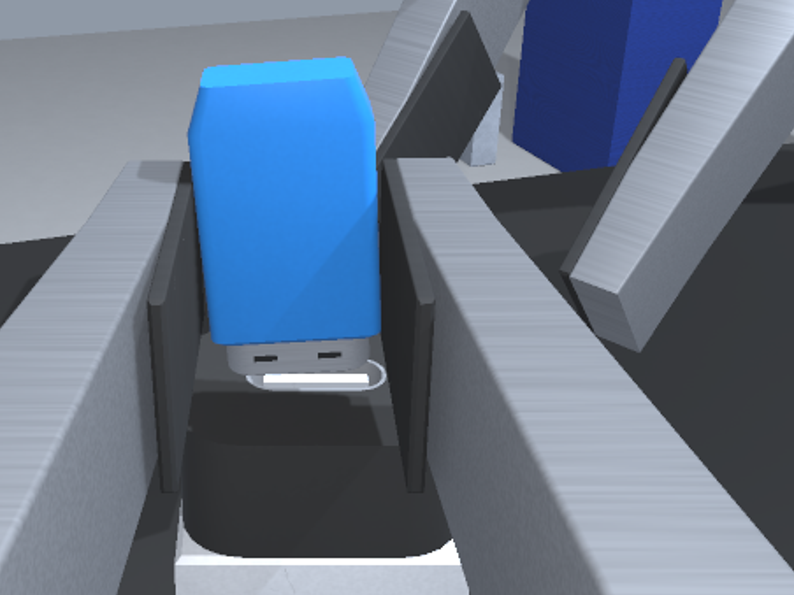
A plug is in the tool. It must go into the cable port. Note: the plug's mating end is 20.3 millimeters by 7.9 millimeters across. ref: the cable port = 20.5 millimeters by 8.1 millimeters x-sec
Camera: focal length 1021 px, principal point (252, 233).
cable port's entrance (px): (315, 373)
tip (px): (298, 359)
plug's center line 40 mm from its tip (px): (278, 90)
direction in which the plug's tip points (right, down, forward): [0.08, 0.90, 0.42]
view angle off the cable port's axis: 58°
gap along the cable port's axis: 8 mm
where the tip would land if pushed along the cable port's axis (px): (297, 408)
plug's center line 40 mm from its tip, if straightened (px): (303, 88)

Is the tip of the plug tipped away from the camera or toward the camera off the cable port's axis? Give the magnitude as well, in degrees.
away, 1°

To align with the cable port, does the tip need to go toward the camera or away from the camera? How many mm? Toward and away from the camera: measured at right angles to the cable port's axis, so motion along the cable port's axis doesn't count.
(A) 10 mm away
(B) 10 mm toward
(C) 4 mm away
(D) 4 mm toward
A

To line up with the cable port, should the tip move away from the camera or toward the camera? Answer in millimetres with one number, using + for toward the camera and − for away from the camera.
-10

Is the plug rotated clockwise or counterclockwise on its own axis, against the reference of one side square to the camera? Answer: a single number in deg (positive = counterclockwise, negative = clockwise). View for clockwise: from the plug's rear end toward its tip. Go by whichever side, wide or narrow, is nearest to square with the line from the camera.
-2

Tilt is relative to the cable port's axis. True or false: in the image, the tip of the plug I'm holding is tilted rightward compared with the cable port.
True

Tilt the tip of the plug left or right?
Left
